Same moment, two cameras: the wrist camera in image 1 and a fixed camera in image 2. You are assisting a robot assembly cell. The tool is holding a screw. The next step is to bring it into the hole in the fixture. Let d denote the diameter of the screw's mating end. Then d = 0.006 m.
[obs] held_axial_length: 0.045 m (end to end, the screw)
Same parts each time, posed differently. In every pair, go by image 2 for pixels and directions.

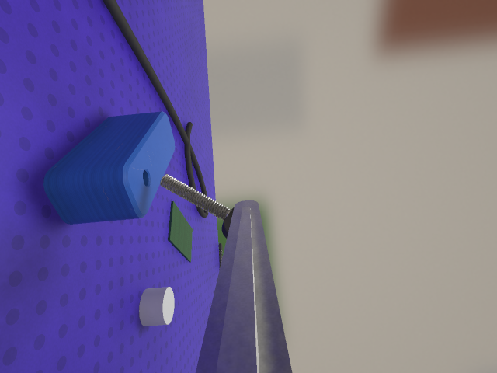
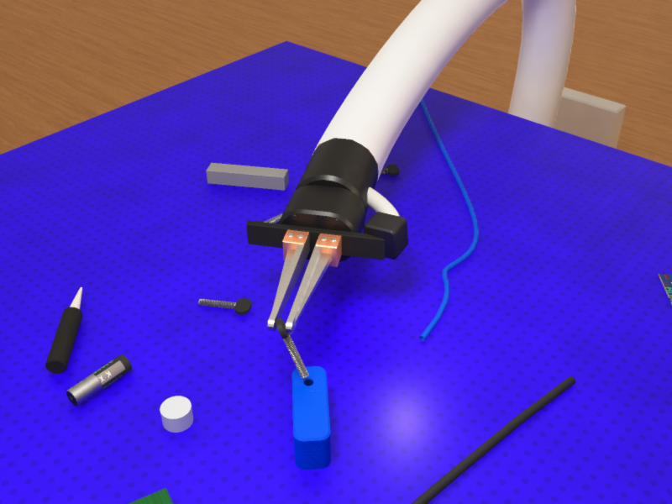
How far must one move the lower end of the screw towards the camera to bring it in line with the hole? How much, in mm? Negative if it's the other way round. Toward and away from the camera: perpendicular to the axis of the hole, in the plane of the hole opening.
-0.9
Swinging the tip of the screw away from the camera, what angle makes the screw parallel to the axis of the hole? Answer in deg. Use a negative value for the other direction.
26.1
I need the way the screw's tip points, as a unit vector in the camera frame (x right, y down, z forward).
[0.41, 0.90, 0.18]

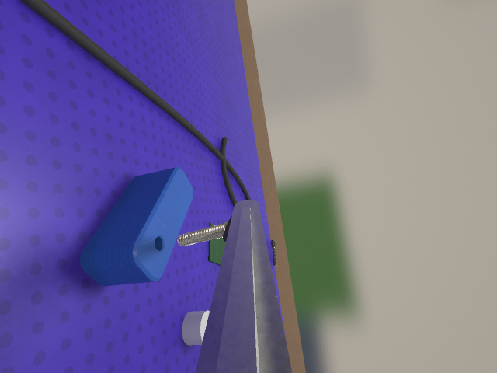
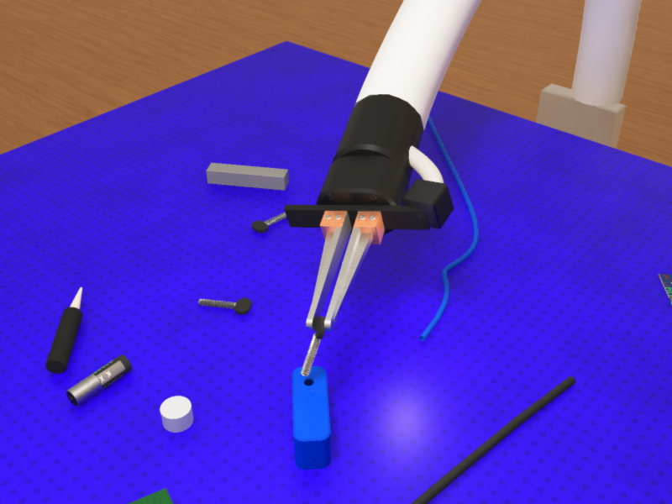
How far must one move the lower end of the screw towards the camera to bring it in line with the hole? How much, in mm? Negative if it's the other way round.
-2.4
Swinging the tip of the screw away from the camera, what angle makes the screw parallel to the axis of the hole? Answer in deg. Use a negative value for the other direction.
12.0
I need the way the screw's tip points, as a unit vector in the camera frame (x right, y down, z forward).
[-0.30, 0.88, 0.37]

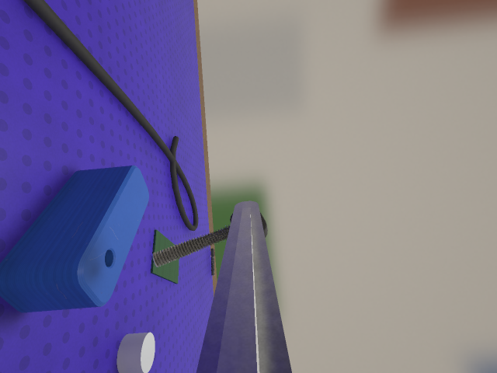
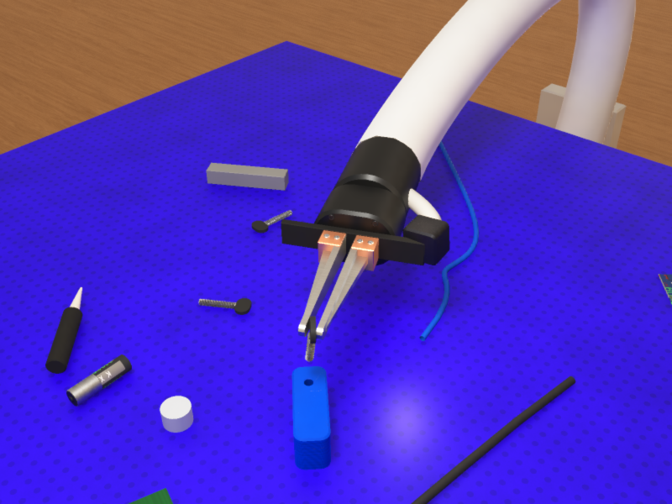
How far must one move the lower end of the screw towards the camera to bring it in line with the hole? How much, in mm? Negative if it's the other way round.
3.9
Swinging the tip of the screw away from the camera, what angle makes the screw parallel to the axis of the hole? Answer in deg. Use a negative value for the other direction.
-17.8
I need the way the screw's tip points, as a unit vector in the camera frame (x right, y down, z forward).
[-0.09, 0.59, 0.80]
